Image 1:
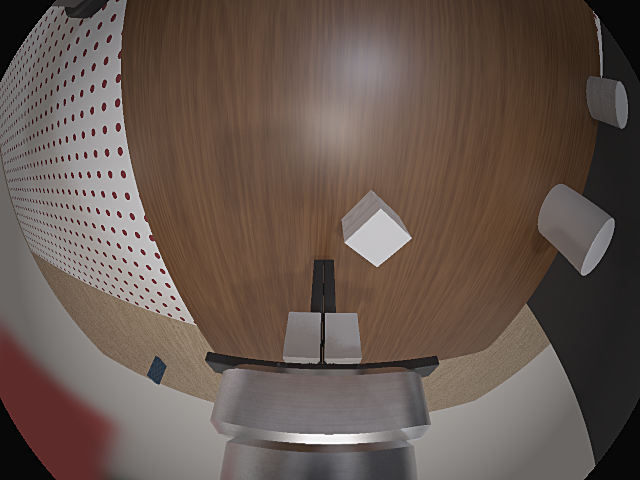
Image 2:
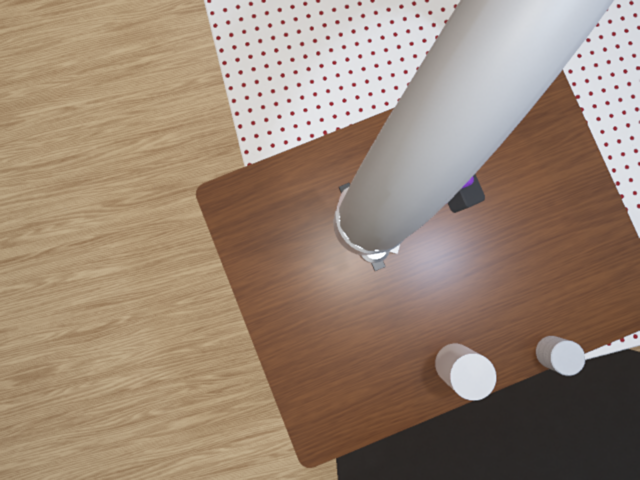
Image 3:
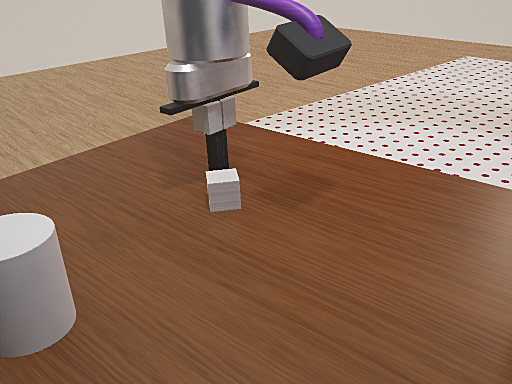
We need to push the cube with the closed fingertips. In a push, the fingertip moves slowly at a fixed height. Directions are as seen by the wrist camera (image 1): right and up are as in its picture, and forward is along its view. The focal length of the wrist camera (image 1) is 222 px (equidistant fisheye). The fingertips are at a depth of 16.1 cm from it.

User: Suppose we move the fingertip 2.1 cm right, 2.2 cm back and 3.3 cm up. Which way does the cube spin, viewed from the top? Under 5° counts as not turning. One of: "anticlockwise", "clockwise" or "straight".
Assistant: clockwise

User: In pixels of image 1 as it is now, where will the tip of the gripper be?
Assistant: (358, 220)

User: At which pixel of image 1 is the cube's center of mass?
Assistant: (374, 227)
